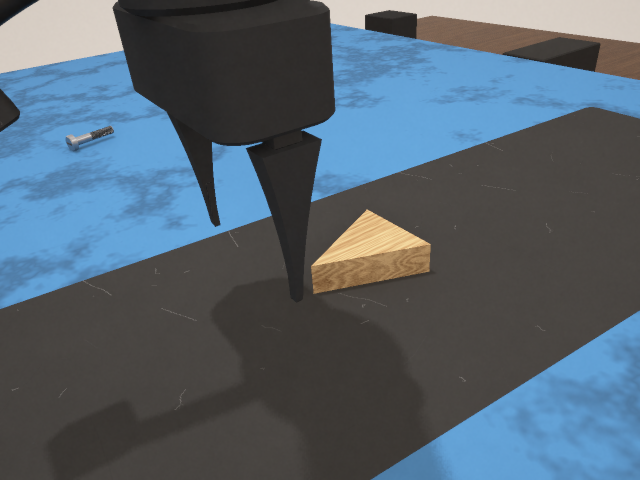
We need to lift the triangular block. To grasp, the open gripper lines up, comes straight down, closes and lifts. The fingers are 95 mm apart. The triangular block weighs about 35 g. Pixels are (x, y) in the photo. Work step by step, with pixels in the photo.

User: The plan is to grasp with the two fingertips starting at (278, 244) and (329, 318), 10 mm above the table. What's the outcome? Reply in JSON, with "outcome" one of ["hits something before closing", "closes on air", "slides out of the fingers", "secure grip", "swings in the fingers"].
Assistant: Way in: clear.
Between the pads: nothing. They close 3 mm to the side of it.
Answer: {"outcome": "closes on air"}
